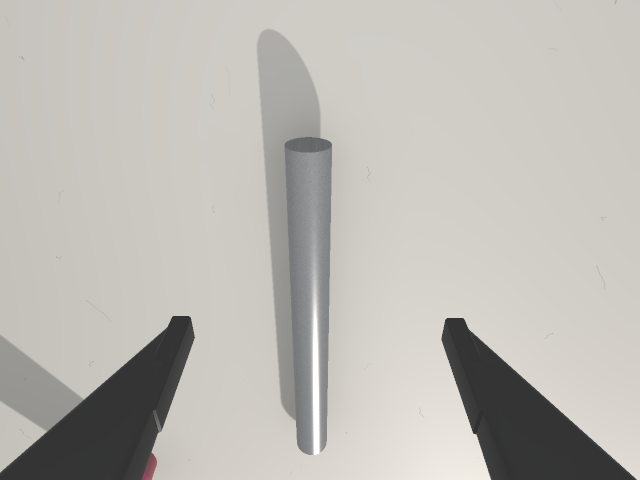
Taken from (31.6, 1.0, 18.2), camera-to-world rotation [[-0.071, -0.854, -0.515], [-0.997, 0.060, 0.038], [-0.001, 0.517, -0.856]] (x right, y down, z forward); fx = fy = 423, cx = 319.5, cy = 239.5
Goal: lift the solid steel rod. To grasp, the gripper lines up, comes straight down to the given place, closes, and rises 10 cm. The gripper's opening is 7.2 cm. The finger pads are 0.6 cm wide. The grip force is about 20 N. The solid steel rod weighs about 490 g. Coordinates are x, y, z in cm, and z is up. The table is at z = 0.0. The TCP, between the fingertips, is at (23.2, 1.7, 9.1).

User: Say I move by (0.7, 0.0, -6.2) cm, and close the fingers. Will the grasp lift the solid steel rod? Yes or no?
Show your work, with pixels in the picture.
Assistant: Open fingertips: (229, 208) and (406, 210)
Their height above the table: 2.9 cm
Way in: clear.
Between the pads: nothing. They close 0.9 cm short of it.
Answer: No

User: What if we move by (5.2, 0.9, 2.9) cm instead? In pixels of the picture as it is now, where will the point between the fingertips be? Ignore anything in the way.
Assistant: (241, 218)
